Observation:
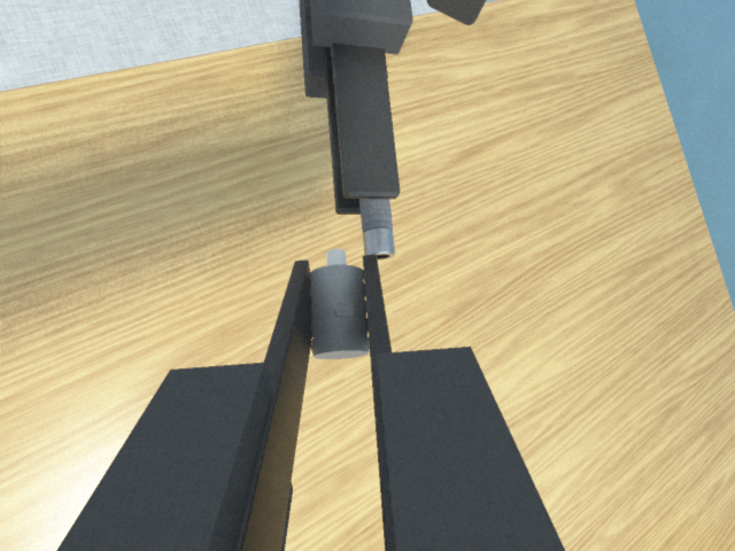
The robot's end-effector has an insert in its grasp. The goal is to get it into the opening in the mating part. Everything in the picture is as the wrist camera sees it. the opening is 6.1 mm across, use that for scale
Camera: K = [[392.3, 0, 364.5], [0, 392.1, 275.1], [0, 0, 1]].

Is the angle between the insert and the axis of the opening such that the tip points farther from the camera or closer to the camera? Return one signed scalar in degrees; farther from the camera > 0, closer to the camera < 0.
9

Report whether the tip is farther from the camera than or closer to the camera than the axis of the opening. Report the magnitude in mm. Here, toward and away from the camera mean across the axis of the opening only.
closer, 12.5 mm

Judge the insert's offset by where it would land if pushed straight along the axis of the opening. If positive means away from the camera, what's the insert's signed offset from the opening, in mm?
-12.5 mm
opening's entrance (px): (380, 256)
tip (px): (335, 252)
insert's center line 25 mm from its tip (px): (340, 342)
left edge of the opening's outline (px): (370, 257)
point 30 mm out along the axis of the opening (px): (389, 355)

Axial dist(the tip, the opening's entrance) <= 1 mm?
yes
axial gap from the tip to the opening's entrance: 0.5 mm
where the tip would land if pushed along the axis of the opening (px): (335, 250)
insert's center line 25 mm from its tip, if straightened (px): (342, 343)
